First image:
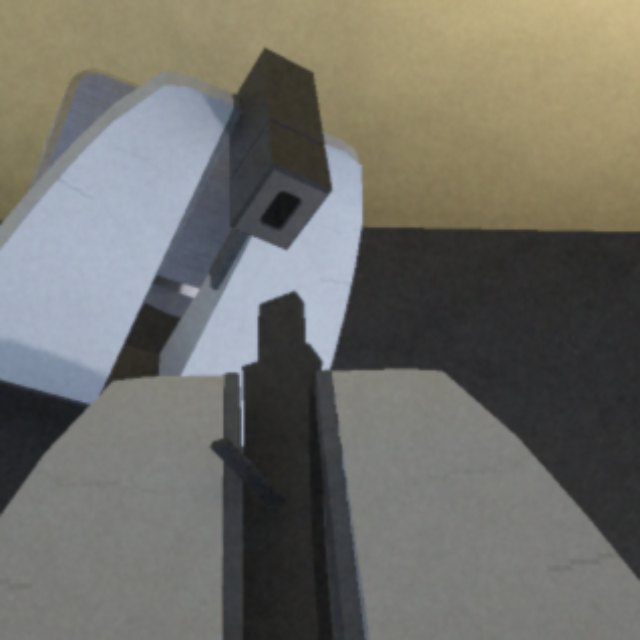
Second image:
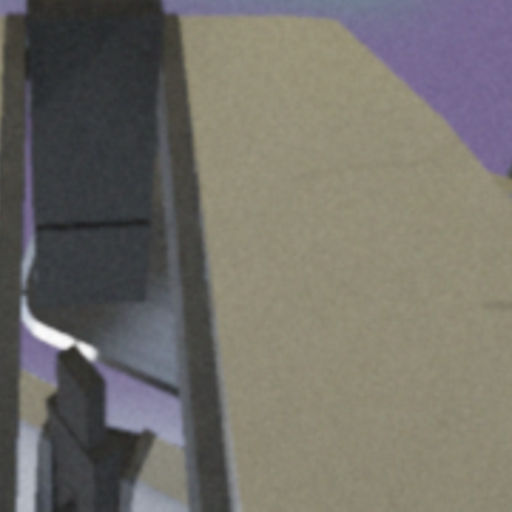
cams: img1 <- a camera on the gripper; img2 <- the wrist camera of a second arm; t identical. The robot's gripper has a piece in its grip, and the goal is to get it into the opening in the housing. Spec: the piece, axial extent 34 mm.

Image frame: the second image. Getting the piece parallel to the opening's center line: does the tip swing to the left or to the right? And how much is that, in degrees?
right, 2°
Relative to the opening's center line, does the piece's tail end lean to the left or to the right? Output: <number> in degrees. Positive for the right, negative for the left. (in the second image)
2
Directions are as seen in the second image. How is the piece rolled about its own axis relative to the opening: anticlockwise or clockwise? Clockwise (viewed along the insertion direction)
clockwise
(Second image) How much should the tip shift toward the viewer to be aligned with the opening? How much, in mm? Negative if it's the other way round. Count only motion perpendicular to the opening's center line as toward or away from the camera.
-1
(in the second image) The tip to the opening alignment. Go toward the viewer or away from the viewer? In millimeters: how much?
away, 1 mm
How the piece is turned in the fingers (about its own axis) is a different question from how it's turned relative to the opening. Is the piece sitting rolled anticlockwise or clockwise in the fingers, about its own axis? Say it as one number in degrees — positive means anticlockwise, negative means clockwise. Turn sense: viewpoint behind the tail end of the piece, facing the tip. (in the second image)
28
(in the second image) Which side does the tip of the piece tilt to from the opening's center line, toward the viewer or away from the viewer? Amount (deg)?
away, 2°
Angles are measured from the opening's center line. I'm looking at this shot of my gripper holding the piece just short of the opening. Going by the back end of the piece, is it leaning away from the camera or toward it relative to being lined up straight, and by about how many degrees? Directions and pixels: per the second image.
Toward the camera, 2°
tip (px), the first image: (281, 303)
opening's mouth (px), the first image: (280, 211)
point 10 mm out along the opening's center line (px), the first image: (285, 283)
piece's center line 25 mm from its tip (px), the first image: (284, 597)
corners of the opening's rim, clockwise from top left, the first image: (281, 190), (301, 200), (279, 230), (259, 222)
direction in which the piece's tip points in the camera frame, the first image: [0.02, -0.66, 0.75]
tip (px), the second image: (80, 367)
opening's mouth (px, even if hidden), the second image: (85, 247)
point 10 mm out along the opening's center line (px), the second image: (84, 339)
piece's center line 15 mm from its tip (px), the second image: (84, 486)
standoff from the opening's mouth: 11 mm
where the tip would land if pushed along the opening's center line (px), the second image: (81, 268)
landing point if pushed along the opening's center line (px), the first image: (276, 223)
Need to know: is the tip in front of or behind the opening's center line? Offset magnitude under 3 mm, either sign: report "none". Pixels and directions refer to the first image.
none
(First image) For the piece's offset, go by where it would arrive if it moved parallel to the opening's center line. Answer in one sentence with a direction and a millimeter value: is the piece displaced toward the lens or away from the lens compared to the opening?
It is displaced 1 mm away from the lens.
